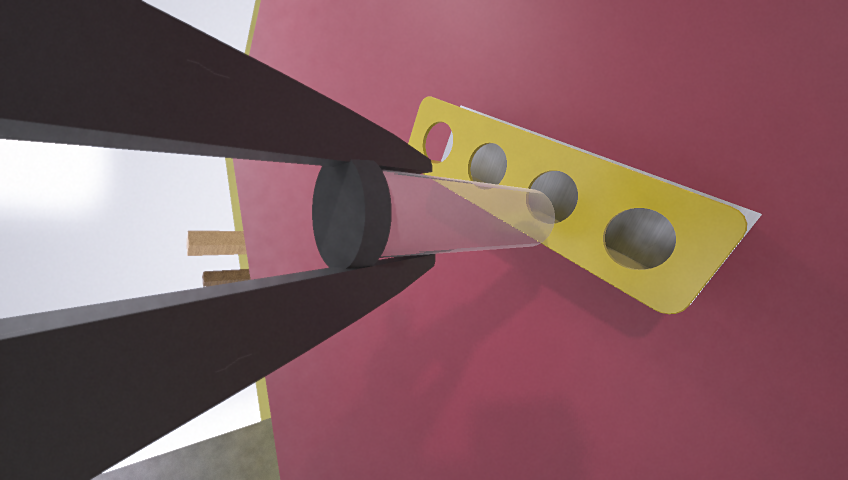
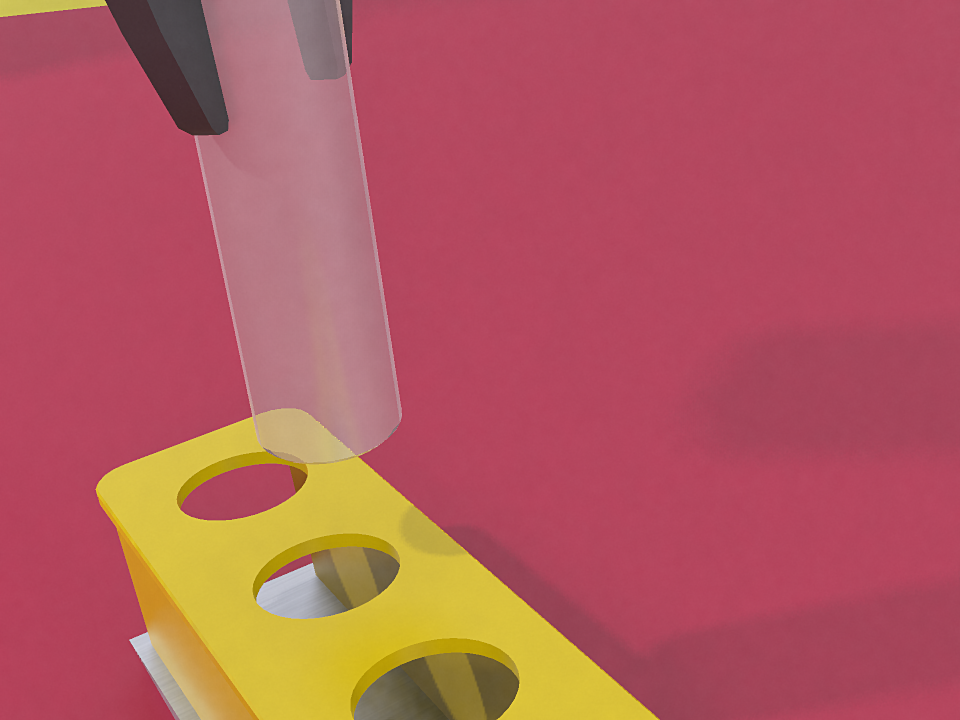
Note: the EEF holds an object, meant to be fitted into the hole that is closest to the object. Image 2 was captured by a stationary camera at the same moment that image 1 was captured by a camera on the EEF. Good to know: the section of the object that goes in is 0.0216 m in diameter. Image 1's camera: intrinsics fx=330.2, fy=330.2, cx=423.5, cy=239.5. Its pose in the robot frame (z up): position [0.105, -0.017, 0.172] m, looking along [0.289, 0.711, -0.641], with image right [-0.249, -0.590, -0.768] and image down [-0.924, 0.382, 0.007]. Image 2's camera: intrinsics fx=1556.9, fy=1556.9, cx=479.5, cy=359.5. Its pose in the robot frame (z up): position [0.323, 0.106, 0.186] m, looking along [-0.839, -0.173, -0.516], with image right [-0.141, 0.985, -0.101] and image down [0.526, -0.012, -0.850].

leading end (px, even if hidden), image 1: (529, 218)
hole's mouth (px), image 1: (550, 197)
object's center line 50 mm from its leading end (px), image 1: (430, 215)
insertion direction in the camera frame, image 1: [0.70, -0.06, 0.71]
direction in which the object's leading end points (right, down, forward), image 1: [0.76, -0.03, 0.65]
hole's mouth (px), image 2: (326, 574)
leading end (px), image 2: (330, 427)
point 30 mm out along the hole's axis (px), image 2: (283, 396)
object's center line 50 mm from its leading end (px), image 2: (272, 107)
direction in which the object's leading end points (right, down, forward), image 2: [0.10, 0.86, 0.49]
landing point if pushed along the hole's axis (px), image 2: (356, 544)
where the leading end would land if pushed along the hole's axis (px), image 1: (551, 217)
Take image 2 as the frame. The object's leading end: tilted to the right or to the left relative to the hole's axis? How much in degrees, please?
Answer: left, 2 degrees
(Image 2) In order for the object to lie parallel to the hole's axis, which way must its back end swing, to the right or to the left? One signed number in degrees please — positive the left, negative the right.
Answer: 2
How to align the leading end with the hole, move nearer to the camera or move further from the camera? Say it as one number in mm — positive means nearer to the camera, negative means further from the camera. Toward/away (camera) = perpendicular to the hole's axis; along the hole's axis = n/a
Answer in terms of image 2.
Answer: 6.4
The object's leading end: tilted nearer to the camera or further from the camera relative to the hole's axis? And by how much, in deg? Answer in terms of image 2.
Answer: further, 5 degrees
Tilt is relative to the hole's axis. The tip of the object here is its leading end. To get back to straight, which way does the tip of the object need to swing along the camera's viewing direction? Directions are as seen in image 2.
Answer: Toward the camera
